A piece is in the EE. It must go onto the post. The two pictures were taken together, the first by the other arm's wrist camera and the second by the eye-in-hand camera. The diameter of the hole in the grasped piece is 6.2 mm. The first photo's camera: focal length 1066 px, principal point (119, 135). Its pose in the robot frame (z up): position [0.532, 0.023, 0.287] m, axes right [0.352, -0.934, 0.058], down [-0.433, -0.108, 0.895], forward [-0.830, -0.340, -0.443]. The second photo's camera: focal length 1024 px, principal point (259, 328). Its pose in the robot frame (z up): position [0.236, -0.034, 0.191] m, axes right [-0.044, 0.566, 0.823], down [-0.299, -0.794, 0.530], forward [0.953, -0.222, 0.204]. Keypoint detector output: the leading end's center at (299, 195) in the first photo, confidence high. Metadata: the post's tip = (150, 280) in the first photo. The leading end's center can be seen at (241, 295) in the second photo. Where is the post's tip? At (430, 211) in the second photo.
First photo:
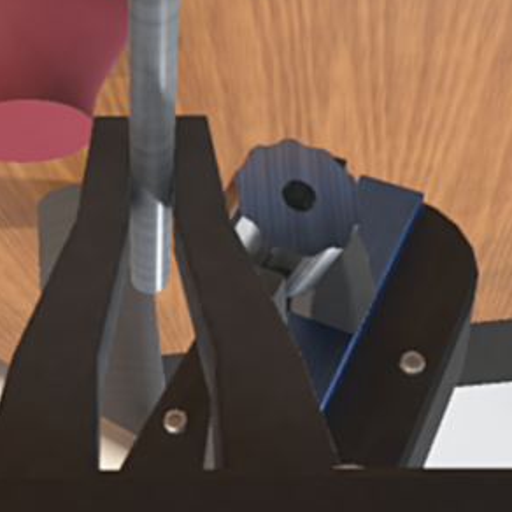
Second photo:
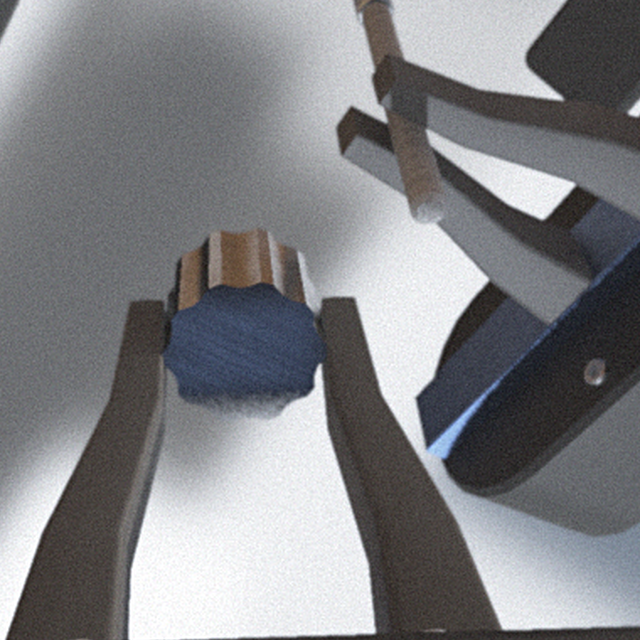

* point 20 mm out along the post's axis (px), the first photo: (149, 343)
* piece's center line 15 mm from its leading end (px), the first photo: (271, 236)
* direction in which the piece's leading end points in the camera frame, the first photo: [0.19, -0.53, -0.82]
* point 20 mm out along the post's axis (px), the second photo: (454, 298)
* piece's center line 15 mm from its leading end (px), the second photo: (244, 342)
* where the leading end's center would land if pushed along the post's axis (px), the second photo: (241, 283)
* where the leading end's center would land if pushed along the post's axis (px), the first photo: (301, 185)
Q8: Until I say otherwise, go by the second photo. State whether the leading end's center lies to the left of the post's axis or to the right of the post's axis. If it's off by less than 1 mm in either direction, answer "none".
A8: left
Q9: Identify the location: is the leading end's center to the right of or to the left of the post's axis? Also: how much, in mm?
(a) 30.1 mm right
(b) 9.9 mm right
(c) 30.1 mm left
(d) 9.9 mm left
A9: c
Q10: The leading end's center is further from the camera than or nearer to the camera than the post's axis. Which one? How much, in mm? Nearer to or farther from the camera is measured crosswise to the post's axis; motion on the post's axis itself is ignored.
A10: further, 8.2 mm
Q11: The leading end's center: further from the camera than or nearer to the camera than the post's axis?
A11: further
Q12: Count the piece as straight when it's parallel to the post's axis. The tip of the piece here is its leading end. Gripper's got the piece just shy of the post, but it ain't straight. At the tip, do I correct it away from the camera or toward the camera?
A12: Toward
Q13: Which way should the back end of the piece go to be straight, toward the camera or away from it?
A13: Away from the camera, by 14°.
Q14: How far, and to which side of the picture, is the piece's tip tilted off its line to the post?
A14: 2° to the left
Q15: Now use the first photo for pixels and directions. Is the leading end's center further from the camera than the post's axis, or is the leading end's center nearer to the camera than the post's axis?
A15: further
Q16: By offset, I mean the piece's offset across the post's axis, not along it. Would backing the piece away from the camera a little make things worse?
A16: Yes
